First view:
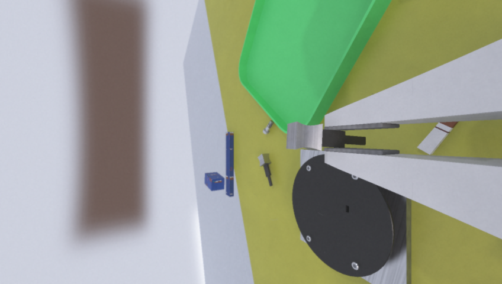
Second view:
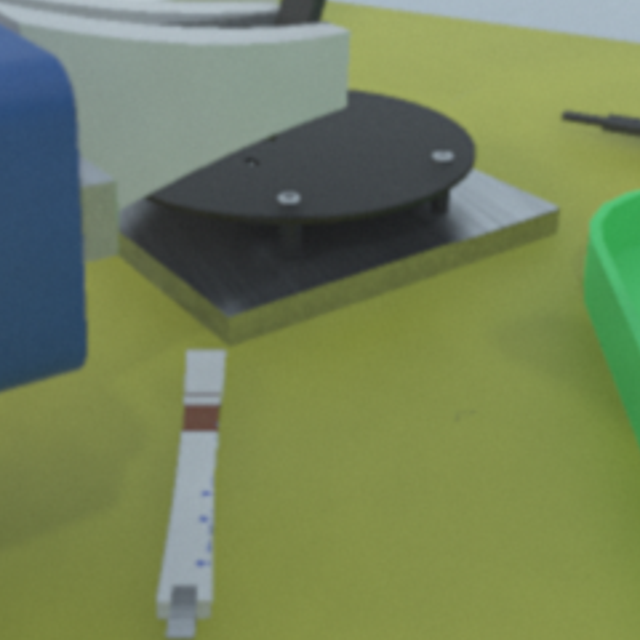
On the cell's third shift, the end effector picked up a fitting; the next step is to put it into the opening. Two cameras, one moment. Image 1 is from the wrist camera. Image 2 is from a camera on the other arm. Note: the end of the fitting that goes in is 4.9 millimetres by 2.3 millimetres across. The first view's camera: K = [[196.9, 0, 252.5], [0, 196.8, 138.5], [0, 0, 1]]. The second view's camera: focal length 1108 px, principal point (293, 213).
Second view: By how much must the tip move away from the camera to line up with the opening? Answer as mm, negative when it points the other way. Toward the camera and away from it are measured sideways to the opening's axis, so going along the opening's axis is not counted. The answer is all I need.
62.6
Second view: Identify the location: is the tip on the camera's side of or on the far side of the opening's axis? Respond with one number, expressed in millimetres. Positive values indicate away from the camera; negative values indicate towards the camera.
-62.6
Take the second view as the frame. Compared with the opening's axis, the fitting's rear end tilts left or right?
Right
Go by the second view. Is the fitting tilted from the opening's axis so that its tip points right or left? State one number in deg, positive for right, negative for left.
-17
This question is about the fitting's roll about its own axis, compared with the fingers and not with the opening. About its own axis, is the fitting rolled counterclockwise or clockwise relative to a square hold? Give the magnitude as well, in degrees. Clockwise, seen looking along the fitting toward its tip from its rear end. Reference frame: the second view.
Can't tell exactly from this view: probably between 24 degrees clockwise and 21 degrees counterclockwise. A closer look or another angle would help.
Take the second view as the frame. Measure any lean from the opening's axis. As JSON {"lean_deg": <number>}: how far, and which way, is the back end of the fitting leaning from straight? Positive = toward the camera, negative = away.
{"lean_deg": -6}
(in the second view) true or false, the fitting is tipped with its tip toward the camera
true
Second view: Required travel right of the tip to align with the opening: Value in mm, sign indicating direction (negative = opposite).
-2.6
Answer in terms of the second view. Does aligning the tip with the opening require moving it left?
Yes
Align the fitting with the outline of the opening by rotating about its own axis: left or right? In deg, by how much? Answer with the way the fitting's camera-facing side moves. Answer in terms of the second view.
Unclear from this view: somewhere between 22 degrees left and 24 degrees right. I'd look again from closer, or from another side.
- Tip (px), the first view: (364, 141)
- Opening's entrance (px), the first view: (347, 209)
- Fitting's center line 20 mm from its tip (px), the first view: (333, 138)
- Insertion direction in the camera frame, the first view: [0.87, 0.00, 0.50]
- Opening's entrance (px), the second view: (252, 161)
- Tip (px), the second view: (263, 136)
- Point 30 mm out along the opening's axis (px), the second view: (249, 46)
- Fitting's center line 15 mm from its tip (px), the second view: (285, 61)
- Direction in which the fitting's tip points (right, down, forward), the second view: [-0.28, 0.92, 0.28]
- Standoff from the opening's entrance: 29.7 mm
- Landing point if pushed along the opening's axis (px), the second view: (265, 273)
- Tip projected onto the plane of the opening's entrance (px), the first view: (390, 140)
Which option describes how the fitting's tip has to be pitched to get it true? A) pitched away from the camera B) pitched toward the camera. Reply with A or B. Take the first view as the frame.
A
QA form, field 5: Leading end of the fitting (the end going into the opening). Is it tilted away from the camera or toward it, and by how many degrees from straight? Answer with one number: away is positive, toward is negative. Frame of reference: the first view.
-16°
